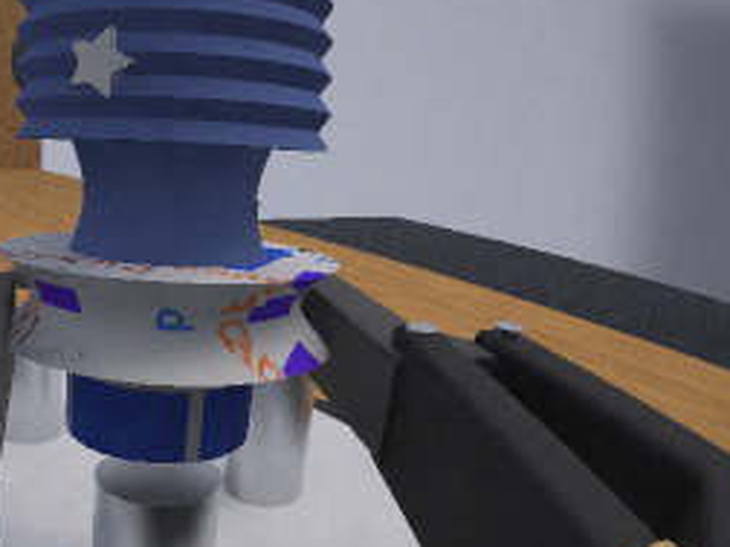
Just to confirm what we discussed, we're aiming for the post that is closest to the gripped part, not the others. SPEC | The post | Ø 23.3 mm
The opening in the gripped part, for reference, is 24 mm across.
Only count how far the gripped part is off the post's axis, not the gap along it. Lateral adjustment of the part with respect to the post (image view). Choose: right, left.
Right

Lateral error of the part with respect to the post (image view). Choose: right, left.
Left

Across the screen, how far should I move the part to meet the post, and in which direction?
0.8 mm to the right

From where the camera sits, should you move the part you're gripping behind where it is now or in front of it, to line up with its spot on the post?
In front

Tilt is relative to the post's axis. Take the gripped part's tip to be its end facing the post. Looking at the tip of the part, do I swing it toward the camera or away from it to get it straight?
Away
